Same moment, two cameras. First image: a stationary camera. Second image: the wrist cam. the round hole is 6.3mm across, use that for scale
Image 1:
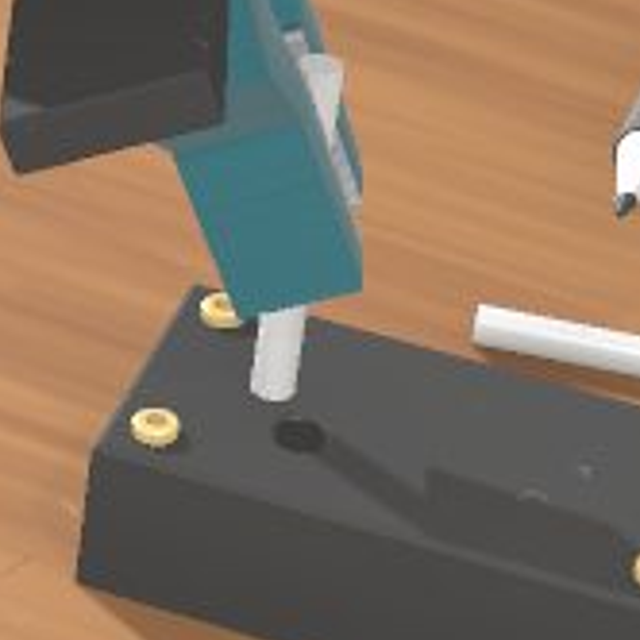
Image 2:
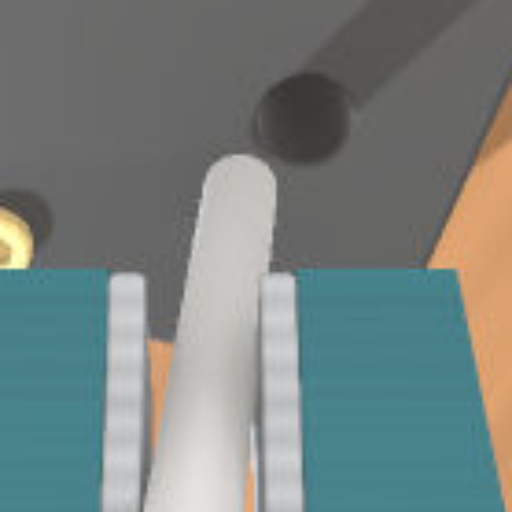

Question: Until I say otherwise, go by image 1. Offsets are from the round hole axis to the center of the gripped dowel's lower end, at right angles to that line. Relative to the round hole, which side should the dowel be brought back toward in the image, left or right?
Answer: Right
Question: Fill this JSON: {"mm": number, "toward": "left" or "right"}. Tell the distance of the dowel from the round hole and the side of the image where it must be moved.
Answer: {"mm": 3.8, "toward": "right"}
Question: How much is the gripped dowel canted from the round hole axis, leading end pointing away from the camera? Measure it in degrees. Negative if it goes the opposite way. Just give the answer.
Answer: -5
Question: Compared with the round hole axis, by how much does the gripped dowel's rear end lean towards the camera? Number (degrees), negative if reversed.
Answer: -5
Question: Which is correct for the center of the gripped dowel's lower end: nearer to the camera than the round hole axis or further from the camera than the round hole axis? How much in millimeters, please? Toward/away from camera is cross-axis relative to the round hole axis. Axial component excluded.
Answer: 4.0 mm further
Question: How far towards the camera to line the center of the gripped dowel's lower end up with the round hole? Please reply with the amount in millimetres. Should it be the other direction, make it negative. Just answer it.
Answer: 4.0
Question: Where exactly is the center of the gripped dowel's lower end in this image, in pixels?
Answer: [272, 389]
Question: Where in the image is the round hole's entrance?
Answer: [300, 434]
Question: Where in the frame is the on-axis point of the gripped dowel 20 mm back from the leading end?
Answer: [295, 232]
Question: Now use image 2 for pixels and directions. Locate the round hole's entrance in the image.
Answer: [305, 120]
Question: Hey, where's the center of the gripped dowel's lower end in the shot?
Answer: [240, 188]
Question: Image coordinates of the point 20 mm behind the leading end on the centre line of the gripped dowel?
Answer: [215, 360]
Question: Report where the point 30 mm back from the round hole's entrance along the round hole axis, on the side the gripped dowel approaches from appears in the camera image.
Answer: [340, 388]
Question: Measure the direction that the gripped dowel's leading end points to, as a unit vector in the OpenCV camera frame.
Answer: [0.09, -0.62, 0.78]
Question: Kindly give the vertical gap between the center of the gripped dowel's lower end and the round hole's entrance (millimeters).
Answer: 2.7
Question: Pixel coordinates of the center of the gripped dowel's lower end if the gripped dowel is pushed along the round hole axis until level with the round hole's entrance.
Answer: [239, 169]
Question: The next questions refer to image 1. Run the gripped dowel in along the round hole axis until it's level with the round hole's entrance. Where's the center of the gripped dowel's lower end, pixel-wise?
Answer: [269, 408]
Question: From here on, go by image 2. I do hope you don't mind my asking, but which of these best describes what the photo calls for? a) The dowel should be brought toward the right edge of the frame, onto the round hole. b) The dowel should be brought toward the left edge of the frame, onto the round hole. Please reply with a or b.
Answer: a
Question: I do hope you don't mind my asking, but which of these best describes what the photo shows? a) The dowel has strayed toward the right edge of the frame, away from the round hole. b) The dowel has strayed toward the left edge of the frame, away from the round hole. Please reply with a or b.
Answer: b
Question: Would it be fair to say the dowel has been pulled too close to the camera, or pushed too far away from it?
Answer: pushed
